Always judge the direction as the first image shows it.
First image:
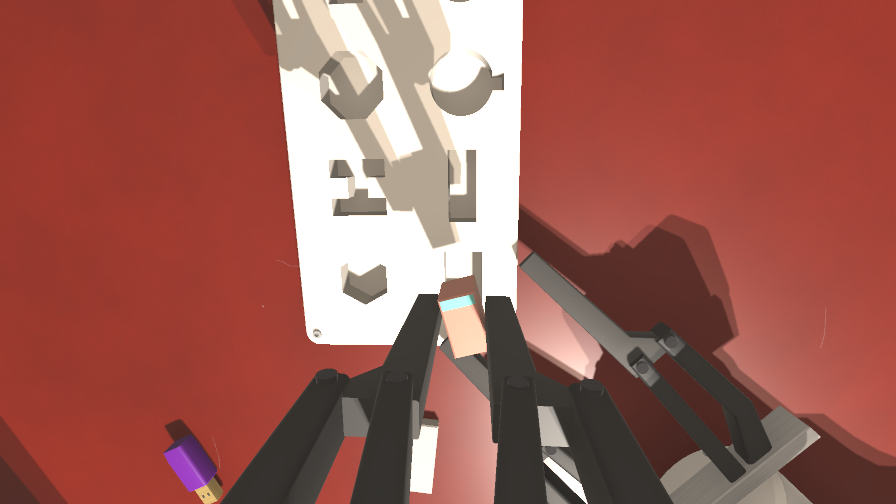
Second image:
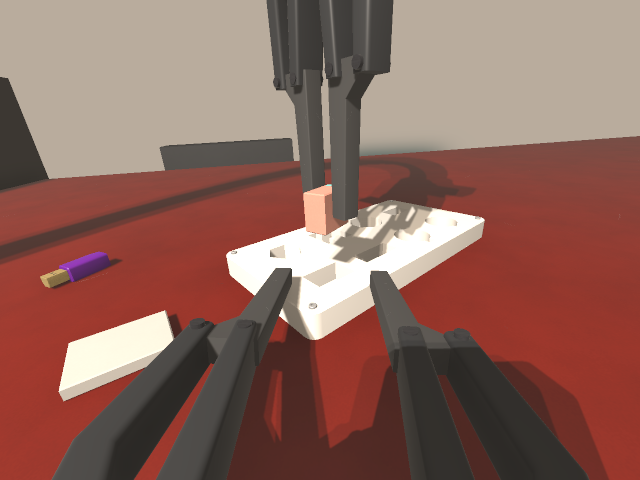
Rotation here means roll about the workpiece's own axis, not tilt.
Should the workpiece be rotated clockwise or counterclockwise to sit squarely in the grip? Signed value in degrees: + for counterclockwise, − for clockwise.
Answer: -16

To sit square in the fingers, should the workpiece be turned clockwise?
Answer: yes
